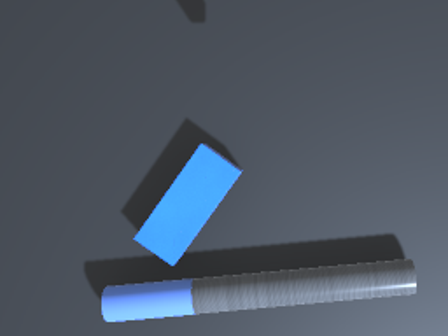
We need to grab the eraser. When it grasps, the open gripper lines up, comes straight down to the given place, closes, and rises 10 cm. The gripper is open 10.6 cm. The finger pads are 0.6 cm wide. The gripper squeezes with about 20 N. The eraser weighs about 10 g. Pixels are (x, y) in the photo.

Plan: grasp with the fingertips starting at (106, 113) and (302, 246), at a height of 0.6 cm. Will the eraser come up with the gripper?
Yes.
